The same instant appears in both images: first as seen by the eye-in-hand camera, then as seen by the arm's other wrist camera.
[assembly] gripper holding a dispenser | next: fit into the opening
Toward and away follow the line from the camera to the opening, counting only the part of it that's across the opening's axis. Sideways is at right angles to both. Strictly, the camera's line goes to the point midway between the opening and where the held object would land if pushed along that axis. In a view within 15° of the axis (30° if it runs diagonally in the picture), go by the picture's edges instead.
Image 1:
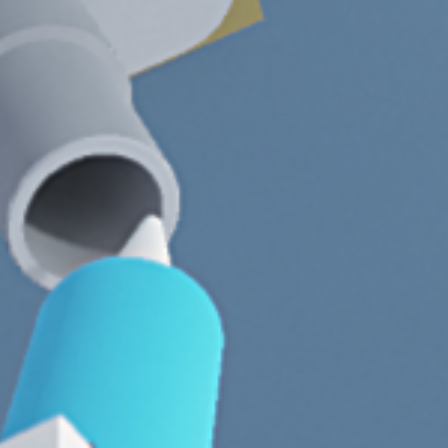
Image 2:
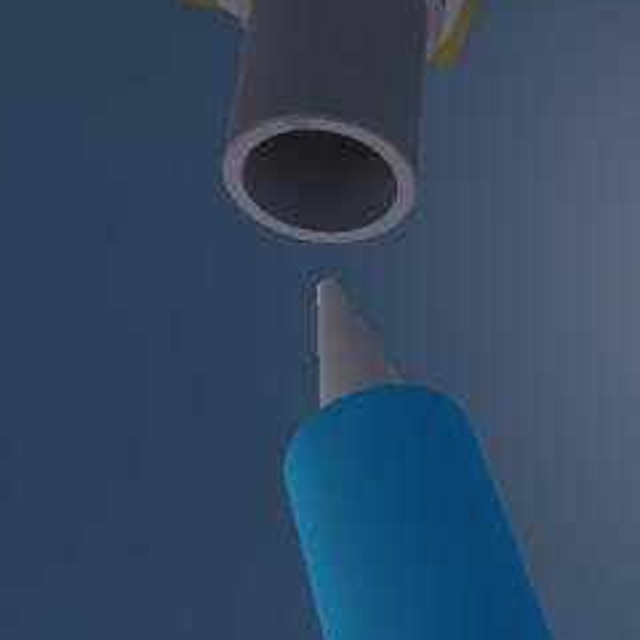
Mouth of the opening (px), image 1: (93, 218)
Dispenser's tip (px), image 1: (151, 225)
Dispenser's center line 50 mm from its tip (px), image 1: (108, 429)
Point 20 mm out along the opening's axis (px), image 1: (134, 298)
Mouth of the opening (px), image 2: (320, 183)
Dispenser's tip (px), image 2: (327, 286)
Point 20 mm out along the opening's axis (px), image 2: (304, 313)
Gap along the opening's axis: 11.2 mm
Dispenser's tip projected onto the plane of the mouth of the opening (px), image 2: (335, 216)
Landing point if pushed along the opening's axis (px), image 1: (127, 183)

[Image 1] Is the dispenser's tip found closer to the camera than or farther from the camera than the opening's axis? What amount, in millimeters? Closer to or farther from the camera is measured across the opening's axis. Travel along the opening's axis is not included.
Closer, 2.1 mm

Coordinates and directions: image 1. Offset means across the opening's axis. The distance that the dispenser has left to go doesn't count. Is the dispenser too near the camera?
Yes

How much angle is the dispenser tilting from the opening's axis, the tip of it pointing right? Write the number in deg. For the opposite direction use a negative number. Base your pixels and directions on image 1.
16

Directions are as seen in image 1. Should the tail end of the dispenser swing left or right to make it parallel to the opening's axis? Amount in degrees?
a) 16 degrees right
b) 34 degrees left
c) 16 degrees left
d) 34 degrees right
a

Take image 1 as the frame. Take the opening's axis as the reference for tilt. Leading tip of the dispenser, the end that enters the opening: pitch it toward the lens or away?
Toward the lens

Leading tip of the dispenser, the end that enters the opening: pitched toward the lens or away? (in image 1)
Away
